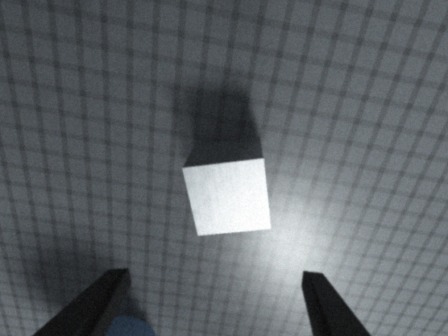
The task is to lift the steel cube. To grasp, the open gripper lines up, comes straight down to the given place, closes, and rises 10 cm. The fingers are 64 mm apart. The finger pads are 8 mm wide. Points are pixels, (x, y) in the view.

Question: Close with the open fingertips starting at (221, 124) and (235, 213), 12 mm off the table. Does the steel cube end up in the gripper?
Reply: Yes
